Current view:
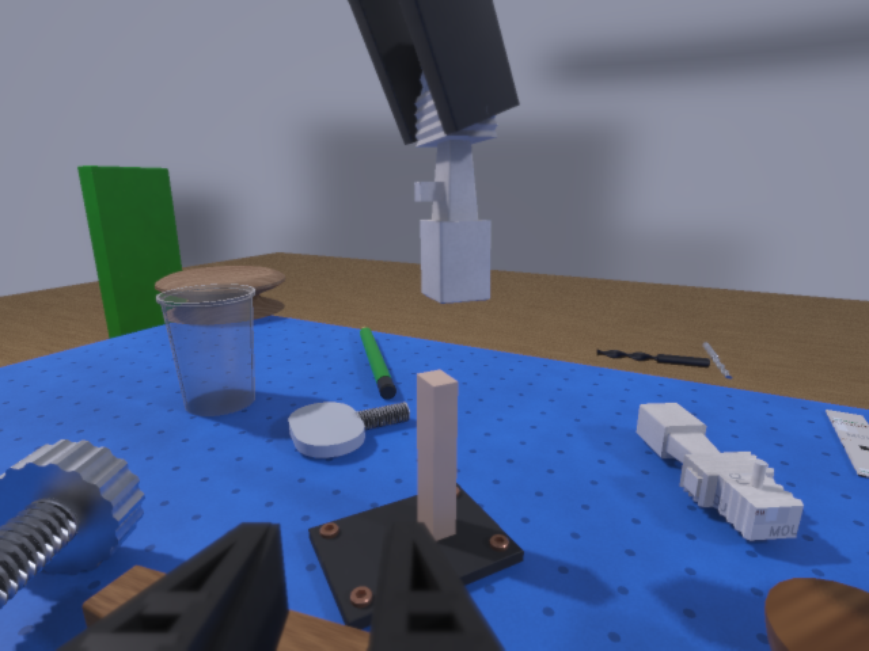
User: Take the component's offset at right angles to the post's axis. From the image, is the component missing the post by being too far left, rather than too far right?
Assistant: No
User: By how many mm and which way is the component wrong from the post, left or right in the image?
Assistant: 5.0 mm right
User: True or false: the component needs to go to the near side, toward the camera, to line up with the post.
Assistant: True
